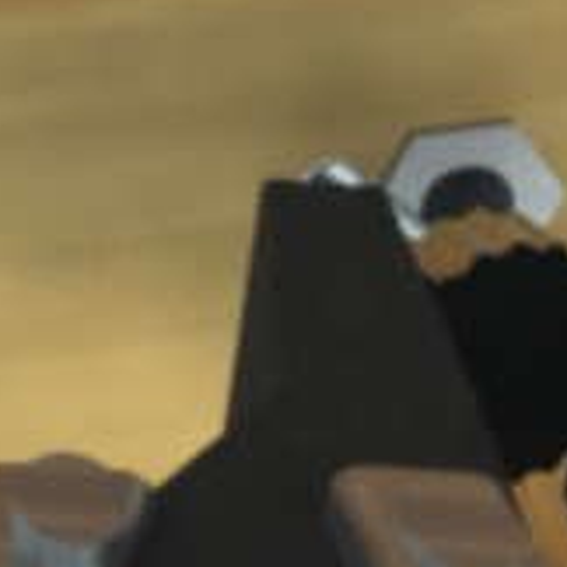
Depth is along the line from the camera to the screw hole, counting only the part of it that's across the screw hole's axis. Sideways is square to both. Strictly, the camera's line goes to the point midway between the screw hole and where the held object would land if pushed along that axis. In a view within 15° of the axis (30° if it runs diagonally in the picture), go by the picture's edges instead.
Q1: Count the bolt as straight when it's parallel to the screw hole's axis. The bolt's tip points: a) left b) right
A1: a
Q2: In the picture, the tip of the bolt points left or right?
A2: left
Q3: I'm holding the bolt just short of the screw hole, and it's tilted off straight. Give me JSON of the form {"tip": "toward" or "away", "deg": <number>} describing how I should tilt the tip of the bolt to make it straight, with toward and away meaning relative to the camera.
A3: {"tip": "toward", "deg": 3}
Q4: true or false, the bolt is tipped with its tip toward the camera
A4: false
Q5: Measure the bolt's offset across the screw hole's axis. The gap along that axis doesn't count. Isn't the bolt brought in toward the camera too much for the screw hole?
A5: Yes
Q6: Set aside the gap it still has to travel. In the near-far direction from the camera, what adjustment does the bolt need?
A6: Move it farther from the camera.
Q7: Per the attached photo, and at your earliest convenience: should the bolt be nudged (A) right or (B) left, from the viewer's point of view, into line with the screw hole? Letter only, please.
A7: A
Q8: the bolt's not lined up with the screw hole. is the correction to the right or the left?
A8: to the right
